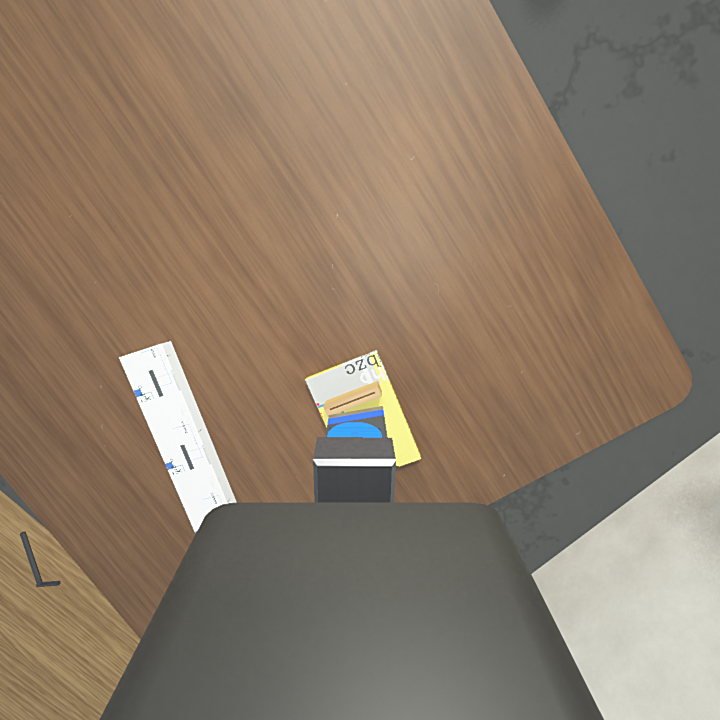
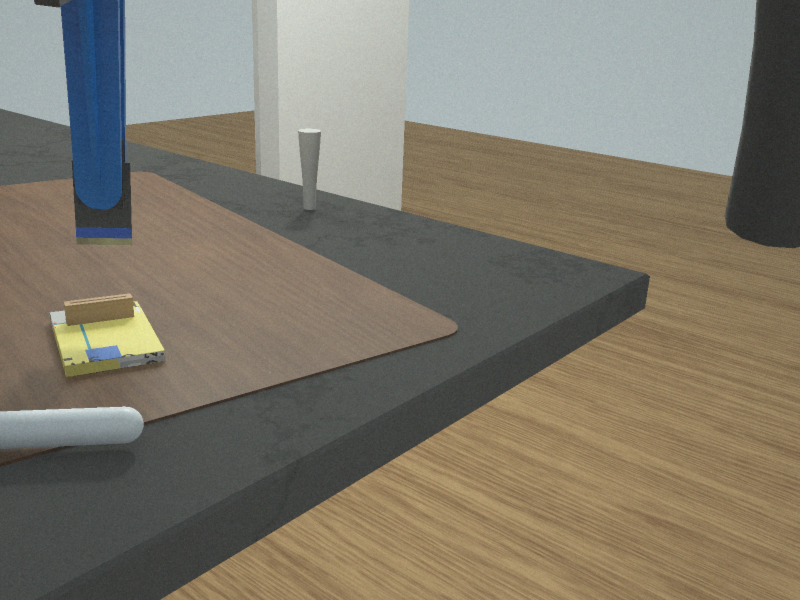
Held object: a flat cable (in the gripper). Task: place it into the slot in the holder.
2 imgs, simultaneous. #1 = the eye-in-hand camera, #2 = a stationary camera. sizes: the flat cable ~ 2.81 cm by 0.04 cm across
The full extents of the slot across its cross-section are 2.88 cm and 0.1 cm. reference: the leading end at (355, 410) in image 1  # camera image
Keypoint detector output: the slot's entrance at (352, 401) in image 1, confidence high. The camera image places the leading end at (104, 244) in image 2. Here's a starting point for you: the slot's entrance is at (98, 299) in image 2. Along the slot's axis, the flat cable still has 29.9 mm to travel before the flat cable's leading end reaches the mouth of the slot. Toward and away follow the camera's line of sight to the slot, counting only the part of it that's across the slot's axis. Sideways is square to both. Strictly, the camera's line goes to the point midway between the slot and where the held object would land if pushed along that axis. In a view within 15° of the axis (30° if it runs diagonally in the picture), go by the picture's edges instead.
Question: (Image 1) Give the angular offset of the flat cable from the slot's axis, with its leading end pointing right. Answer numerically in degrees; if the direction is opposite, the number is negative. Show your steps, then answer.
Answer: Leading end at (355, 410)
10 mm back along its center line: (355, 420)
If it were straight, that would be at (354, 417)
The difference has a component of 2.4 px right
At about 2.07 px/mm, that's 2.4 / 2.07 = 1.2 mm
Its back end leans asin(1.2 / 10) = 7° that way, so its leading end points left
So: -7
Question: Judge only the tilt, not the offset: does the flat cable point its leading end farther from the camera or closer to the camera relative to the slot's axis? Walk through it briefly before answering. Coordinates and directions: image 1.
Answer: Leading end at (355, 410)
10 mm back along its center line: (355, 420)
If it were straight, that would be at (354, 417)
The difference has a component of 2.1 px farther from the camera
At about 1.96 px/mm, that's 2.1 / 1.96 = 1.1 mm
Its back end leans asin(1.1 / 10) = 6° that way, so its leading end points closer to the camera
So: closer
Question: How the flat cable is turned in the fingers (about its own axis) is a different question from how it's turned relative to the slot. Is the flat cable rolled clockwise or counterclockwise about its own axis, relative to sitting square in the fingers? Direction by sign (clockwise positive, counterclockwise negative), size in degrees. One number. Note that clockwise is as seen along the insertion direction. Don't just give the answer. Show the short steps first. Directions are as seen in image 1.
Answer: Across its leading end, its midline runs from (330, 415) to (381, 406)
Square in the fingers, that would run from (329, 410) to (381, 410)
So it's rolled about 11° counterclockwise
So: -11
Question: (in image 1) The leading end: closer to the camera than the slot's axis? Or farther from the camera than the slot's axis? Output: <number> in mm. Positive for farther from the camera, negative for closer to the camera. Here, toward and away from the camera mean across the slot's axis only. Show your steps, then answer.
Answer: Image 1: leading end at (355, 410), slot at (352, 401)
Image 2: leading end at (104, 244), slot at (98, 299)
Let g be the gap along the axis, d the offset away from image 1's camera, and s the offset to the right in image 1
s ≈ 3.4 mm
In image 1 it looks 3.9 mm out along the axis: 0.31 g + 0.95 d - 0.02 s = 3.9
In image 2 it looks 29.0 mm out along the axis: 0.94 g - 0.3 d - 0.19 s = 29.0
Solving: g = 29.8 mm, d = -5.5 mm
So: -5.5
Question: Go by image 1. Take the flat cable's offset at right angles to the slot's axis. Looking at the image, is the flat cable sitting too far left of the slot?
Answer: No
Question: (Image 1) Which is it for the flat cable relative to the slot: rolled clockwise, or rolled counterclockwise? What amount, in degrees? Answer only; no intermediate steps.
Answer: clockwise, 12°
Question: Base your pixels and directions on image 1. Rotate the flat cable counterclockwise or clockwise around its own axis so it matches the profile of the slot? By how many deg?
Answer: counterclockwise, 12°
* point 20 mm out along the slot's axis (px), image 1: (348, 412)
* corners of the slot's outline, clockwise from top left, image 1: (329, 409), (374, 392), (374, 393), (330, 410)
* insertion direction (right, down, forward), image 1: [0.07, -0.20, 0.98]
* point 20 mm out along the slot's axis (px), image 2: (95, 264)
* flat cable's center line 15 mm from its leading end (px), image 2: (103, 219)
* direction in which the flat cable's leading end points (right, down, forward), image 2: [-0.13, 0.87, 0.47]
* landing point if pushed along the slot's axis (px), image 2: (109, 296)
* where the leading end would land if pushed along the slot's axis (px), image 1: (360, 394)
